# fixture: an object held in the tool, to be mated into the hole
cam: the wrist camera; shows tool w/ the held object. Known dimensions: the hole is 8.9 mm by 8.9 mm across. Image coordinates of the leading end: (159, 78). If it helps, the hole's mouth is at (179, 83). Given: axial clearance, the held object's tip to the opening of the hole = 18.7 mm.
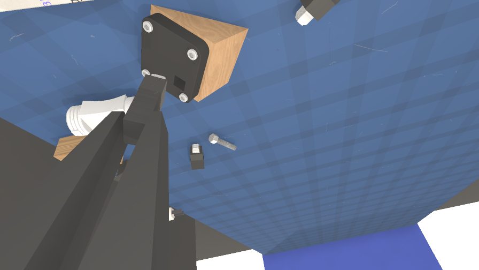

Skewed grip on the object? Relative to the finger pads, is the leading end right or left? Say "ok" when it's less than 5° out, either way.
ok

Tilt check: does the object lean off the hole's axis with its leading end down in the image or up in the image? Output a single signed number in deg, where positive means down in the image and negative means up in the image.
-18

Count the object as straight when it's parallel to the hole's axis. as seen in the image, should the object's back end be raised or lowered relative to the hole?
it should be raised.

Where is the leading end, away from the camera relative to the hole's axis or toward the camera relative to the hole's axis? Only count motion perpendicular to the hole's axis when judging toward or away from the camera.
Toward

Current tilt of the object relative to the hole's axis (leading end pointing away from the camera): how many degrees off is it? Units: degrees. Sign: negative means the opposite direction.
19

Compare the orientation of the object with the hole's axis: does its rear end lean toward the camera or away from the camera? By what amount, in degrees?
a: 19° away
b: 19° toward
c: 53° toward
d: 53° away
b

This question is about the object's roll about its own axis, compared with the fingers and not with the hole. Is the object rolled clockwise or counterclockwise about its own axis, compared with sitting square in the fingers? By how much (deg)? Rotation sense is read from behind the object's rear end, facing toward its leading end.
Can't tell exactly from this view: probably between 36° clockwise and 3° clockwise. I'd look again from closer, or from another side.

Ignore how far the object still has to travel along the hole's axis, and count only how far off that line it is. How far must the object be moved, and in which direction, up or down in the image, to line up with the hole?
9.4 mm down

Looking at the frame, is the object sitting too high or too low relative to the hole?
Too high

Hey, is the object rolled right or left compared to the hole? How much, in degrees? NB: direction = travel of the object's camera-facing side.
Can't tell exactly from this view: somewhere between 9° left and 23° right. I'd look again from closer, or from another side.
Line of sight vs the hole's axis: 50°
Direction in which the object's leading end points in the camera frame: [0.00, -0.71, 0.71]
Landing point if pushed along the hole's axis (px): (178, 65)
